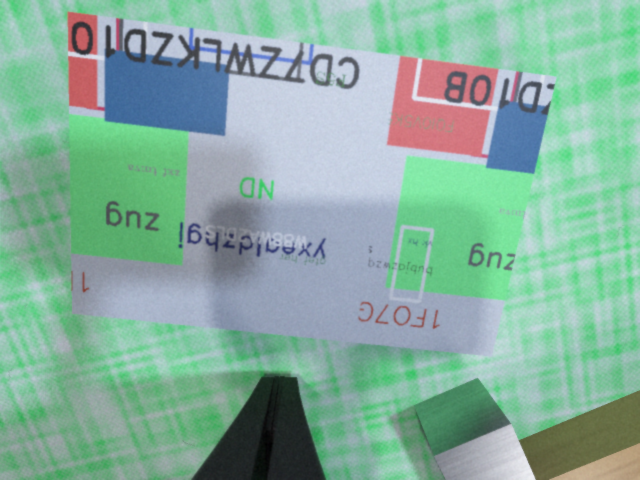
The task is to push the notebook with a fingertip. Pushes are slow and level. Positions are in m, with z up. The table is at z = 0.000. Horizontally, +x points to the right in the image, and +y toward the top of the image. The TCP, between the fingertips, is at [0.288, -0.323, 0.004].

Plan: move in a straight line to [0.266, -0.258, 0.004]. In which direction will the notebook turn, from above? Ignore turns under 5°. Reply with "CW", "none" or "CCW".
CW

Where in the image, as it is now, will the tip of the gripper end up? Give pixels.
[205, 211]

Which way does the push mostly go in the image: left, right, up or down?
up

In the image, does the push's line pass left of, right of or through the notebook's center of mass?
Left of it

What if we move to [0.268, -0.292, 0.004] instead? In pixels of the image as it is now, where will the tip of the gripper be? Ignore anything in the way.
[219, 313]
